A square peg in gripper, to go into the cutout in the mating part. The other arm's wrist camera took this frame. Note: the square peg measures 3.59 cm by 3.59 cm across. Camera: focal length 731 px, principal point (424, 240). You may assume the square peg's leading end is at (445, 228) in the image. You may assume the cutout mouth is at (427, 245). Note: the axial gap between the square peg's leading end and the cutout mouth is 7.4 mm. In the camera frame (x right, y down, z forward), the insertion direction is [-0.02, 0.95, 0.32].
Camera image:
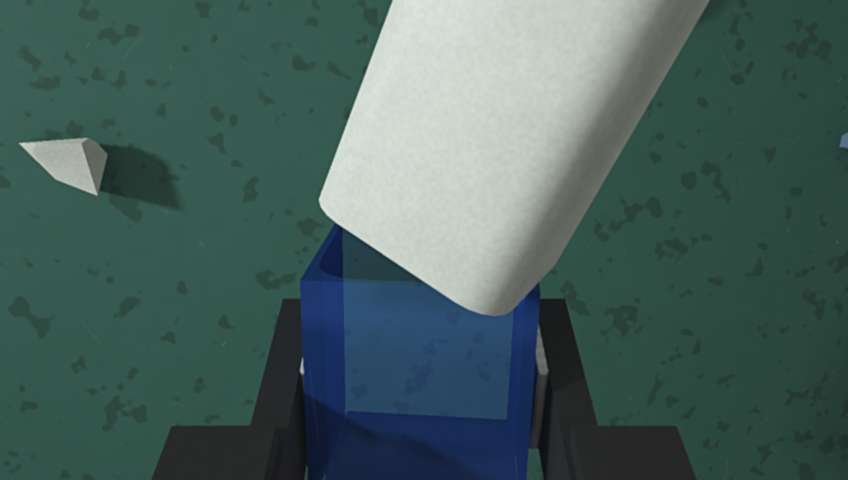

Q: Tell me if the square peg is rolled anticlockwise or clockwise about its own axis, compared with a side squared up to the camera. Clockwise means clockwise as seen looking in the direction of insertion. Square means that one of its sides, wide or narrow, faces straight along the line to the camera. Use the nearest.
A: clockwise
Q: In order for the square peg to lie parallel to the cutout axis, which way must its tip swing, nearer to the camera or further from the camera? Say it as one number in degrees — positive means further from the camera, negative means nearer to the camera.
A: -11
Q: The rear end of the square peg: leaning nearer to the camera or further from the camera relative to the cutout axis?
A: nearer
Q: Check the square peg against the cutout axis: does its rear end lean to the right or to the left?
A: right
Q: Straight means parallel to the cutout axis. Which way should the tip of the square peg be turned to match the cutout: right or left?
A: Right
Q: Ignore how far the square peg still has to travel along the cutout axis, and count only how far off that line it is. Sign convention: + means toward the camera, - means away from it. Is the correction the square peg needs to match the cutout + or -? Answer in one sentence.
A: The correction is -.
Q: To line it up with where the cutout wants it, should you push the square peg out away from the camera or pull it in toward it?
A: Push out
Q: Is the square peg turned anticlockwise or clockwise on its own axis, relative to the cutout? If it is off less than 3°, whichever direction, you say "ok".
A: clockwise
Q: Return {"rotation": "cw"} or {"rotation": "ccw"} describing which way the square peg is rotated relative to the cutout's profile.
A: {"rotation": "cw"}
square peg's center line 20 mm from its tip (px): (494, 125)
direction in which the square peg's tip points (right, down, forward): [-0.37, 0.80, 0.47]
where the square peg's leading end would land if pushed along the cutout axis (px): (444, 269)
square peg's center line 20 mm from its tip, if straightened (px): (448, 110)
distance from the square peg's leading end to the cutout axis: 12.6 mm
